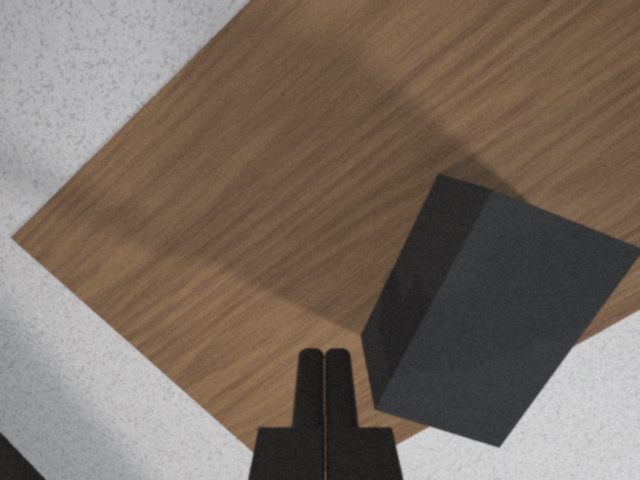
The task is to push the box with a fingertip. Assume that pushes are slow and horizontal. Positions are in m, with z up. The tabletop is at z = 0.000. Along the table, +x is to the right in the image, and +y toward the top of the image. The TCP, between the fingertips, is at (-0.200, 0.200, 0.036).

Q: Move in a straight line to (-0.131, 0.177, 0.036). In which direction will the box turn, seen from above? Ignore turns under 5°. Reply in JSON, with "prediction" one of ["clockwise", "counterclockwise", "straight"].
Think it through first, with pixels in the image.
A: The push goes from (324, 354) to (455, 393).
In the image, it goes mostly right.
The center of mass is at (467, 303). Projected to the push's height, it's at (473, 311).
The push's line passes below the center of mass.
Pushing right, below the center of mass, turns it counterclockwise.
Answer: {"prediction": "counterclockwise"}

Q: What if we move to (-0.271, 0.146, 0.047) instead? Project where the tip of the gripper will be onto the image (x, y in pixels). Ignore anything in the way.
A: (188, 454)
